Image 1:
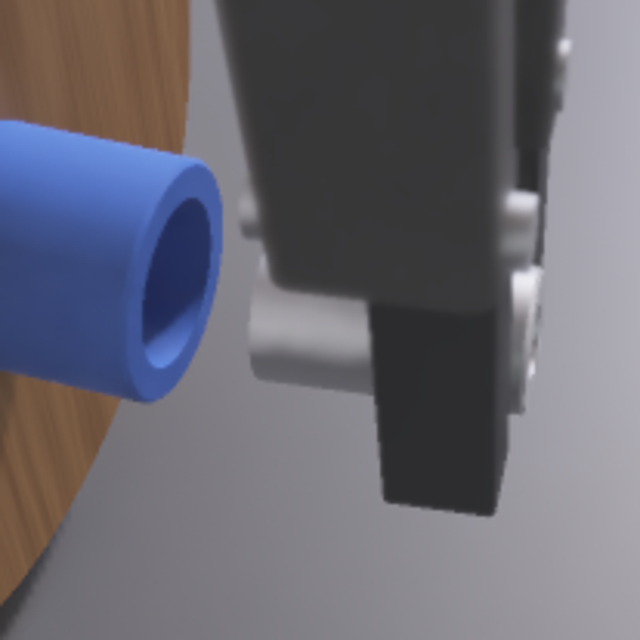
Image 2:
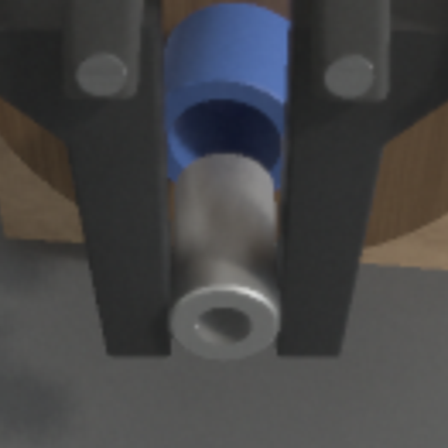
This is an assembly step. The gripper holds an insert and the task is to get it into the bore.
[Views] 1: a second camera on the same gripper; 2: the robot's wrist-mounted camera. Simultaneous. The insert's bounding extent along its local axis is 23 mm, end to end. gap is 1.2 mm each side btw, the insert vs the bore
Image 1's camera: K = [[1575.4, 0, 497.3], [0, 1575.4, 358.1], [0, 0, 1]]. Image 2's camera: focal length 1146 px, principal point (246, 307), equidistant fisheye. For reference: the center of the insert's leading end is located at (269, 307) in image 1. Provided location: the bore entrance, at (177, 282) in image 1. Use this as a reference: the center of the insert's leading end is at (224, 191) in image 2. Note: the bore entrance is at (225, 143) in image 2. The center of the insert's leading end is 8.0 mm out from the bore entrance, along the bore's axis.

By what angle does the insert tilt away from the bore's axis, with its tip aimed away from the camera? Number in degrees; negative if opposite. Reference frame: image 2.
2

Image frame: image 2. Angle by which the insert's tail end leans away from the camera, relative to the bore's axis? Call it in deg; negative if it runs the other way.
-2

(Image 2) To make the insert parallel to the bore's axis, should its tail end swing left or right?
left

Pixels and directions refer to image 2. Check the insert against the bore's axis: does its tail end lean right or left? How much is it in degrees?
5° right

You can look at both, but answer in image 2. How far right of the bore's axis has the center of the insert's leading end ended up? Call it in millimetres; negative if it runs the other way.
0.8

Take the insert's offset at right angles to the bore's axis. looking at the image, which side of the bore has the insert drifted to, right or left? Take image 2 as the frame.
right

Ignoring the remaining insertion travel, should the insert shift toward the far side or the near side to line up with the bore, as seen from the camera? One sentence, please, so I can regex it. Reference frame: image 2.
It should shift toward the near side.

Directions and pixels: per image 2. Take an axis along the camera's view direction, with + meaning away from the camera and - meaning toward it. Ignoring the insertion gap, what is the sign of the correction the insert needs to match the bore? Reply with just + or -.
-
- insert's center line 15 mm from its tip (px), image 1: (439, 329)
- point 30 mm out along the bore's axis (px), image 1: (513, 357)
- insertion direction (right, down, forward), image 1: [-0.97, -0.21, 0.14]
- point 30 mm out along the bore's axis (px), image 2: (199, 312)
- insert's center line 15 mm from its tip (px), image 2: (224, 274)
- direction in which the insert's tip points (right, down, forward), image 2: [-0.01, -0.73, 0.68]
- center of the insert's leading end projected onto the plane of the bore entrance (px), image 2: (230, 151)
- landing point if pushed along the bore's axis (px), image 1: (182, 288)

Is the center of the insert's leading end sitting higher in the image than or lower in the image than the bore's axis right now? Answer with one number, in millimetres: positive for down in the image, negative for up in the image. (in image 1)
0.4

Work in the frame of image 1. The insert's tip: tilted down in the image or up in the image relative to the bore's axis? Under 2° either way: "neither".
down
